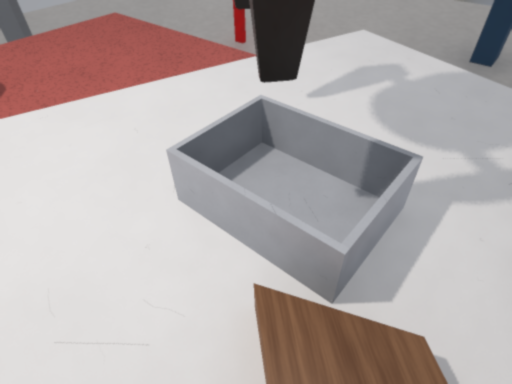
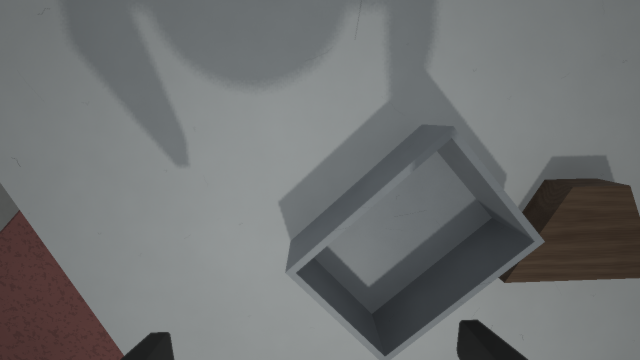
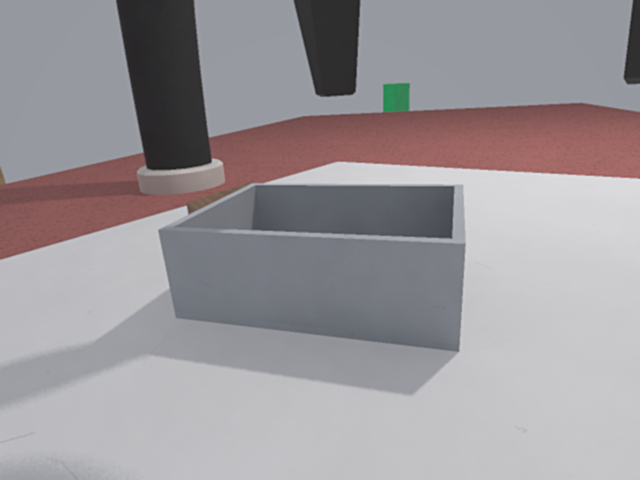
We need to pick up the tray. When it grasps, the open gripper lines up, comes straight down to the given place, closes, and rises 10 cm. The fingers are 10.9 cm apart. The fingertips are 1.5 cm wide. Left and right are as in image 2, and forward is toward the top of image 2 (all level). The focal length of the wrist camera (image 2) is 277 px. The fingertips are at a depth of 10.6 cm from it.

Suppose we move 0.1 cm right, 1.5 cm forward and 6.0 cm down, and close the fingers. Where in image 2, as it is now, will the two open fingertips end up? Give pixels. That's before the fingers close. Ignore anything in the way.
[222, 241] and [410, 235]

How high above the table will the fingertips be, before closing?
2.4 cm

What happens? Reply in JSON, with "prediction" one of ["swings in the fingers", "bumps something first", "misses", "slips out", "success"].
{"prediction": "success"}

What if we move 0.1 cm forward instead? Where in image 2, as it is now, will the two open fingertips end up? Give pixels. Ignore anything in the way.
[171, 345] and [457, 333]

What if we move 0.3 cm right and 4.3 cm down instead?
[218, 281] and [422, 274]
